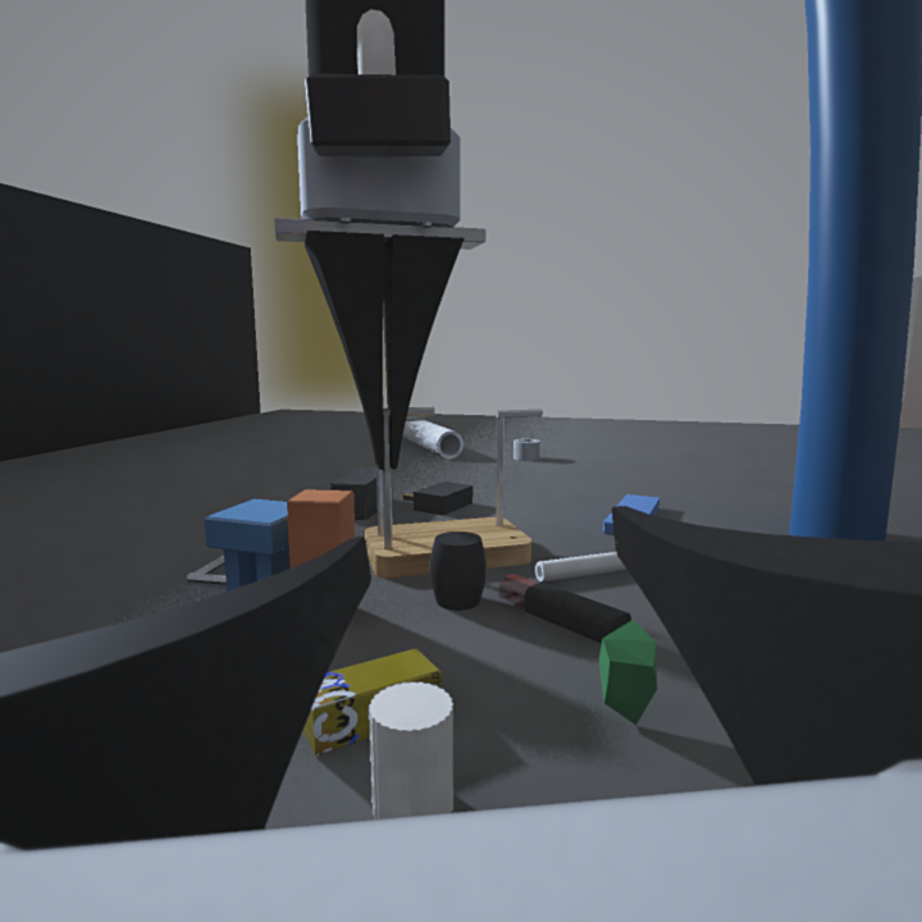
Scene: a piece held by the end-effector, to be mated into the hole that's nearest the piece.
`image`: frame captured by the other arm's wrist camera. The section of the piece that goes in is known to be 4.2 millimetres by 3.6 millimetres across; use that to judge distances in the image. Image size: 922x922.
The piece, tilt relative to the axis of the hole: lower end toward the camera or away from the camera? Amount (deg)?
0.0 degrees
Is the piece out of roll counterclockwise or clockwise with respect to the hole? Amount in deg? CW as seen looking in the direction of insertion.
Hard to tell from this view: probably between 36.0 degrees clockwise and 33.0 degrees counterclockwise. A closer look or another angle would help.
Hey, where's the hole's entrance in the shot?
(388, 548)
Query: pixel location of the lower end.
(388, 548)
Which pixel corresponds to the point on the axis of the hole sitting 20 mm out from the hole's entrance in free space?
(387, 509)
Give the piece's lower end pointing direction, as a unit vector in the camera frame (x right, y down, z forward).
[0.00, 0.98, 0.19]
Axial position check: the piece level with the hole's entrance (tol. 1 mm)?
Yes
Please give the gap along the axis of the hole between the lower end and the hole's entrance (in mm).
0.2
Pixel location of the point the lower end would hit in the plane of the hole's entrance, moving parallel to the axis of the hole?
(388, 548)
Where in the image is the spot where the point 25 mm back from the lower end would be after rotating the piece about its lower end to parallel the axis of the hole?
(387, 498)
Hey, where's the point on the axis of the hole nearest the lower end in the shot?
(388, 548)
